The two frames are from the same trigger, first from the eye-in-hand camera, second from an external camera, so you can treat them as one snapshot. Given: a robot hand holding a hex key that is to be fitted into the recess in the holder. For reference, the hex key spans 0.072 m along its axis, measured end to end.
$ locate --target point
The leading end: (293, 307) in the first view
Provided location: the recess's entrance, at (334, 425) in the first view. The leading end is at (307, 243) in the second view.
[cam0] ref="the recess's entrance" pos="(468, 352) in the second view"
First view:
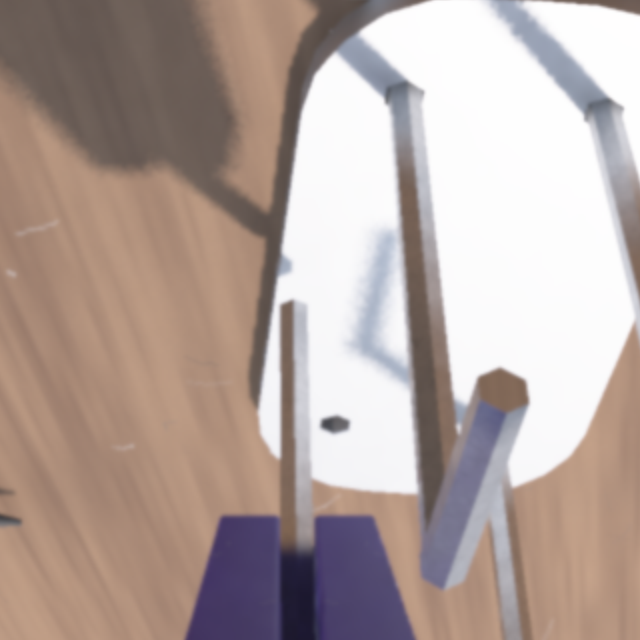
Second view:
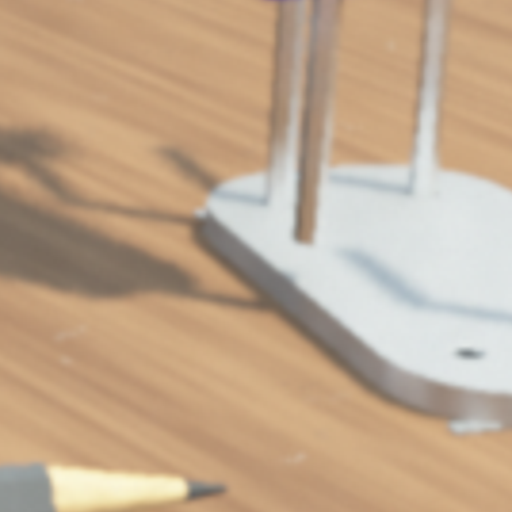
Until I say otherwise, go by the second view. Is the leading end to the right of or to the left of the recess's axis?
Left
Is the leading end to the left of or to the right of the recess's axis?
Left
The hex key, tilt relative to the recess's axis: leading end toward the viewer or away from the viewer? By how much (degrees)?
0 degrees
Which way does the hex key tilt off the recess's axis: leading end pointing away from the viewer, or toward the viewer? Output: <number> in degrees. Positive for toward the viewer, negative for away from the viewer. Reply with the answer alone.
0
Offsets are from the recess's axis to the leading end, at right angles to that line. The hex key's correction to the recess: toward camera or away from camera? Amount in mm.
Toward camera, 26.2 mm.
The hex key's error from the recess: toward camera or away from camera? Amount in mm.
Away from camera, 26.2 mm.
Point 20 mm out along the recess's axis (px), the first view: (337, 535)
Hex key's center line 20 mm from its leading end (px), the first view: (295, 426)
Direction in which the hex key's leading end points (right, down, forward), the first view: [0.00, -0.68, 0.73]
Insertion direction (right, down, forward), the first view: [0.01, -0.68, 0.73]
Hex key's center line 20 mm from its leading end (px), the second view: (318, 114)
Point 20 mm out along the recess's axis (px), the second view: (480, 218)
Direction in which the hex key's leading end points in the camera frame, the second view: [-0.04, 0.93, 0.37]
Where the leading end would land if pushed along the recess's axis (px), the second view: (304, 279)
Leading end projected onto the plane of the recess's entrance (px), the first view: (293, 277)
